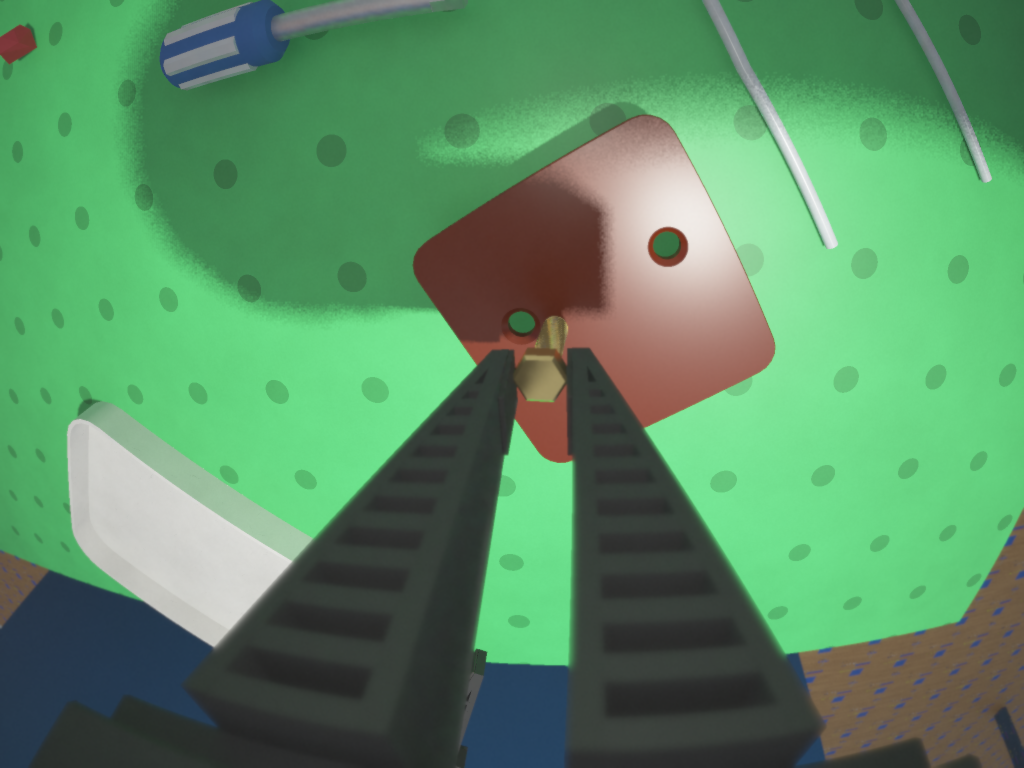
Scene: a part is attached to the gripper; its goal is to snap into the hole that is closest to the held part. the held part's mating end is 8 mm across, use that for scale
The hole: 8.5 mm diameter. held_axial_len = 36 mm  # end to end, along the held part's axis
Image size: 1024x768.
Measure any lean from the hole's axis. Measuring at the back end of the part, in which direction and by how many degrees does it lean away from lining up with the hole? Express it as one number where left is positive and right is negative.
+4°
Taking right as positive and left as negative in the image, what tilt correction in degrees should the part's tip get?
-4°
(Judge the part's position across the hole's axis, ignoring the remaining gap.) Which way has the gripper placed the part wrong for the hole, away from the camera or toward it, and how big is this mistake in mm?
Toward the camera, 3.0 mm.
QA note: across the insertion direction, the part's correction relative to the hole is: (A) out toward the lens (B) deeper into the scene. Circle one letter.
B
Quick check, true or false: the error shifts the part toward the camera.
True
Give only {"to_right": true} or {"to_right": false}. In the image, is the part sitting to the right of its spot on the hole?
{"to_right": true}
